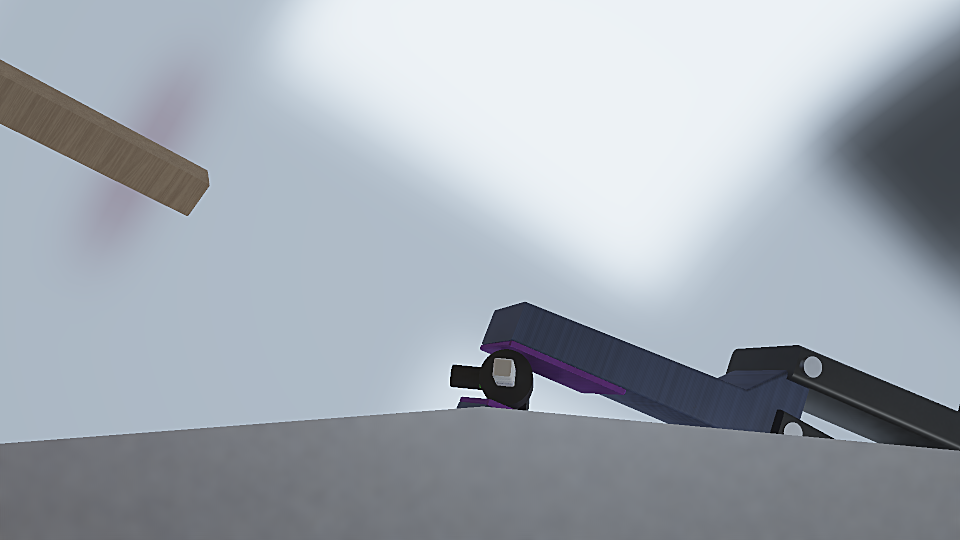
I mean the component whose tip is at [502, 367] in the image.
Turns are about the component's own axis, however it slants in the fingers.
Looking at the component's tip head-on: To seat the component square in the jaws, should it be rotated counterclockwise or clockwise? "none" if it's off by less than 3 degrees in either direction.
clockwise
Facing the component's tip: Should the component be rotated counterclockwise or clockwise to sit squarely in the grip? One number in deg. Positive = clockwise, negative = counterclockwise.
15.1
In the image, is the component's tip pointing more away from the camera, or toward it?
toward
